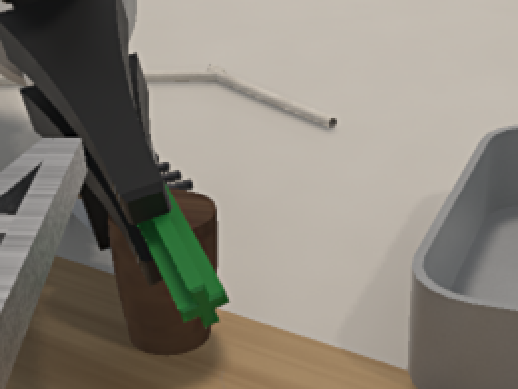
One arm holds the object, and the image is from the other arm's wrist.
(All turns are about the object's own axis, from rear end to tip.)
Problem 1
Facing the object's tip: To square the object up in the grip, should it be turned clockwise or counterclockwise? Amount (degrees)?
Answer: Clockwise, 5 degrees
